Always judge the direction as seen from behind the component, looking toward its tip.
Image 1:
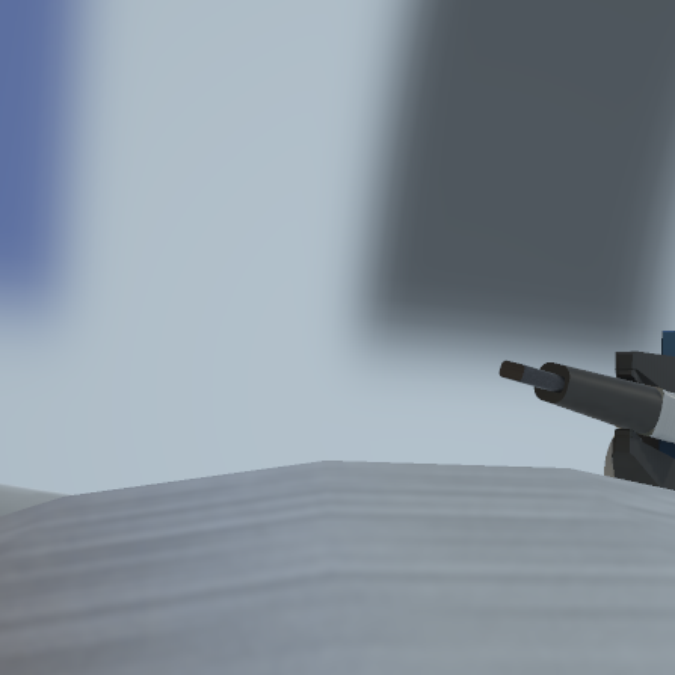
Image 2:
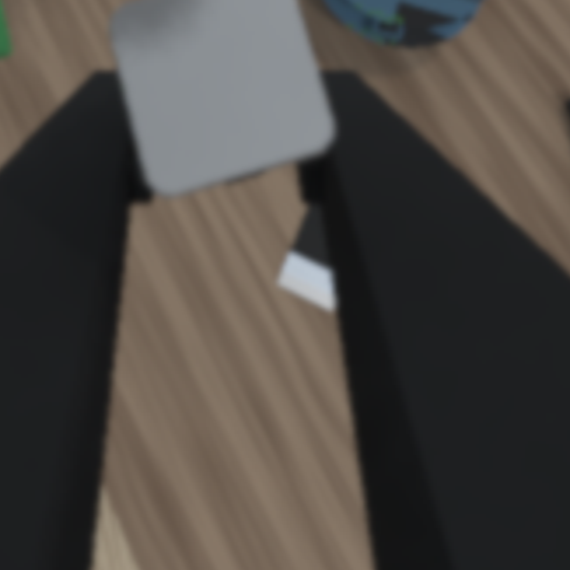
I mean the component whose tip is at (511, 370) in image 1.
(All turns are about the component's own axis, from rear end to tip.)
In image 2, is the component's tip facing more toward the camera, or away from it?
Away
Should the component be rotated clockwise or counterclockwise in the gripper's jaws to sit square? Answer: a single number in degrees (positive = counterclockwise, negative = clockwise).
-16
